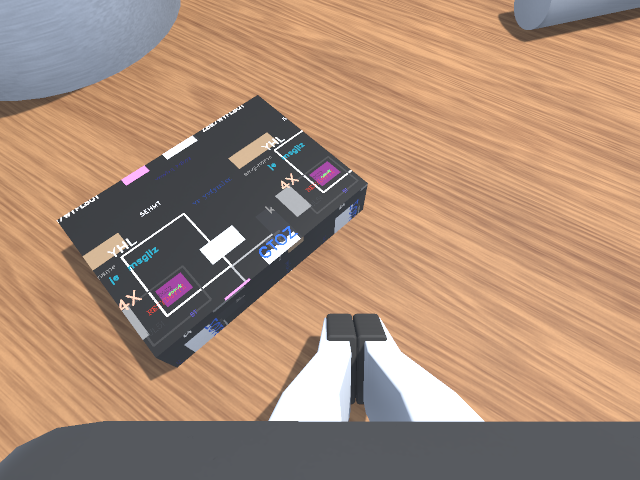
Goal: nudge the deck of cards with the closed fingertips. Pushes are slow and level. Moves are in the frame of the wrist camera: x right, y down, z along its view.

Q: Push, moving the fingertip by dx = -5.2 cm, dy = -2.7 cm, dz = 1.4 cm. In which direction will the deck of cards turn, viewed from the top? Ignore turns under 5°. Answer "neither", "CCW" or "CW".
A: CW

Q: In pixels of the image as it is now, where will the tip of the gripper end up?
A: (203, 258)

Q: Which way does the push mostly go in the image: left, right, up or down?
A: left
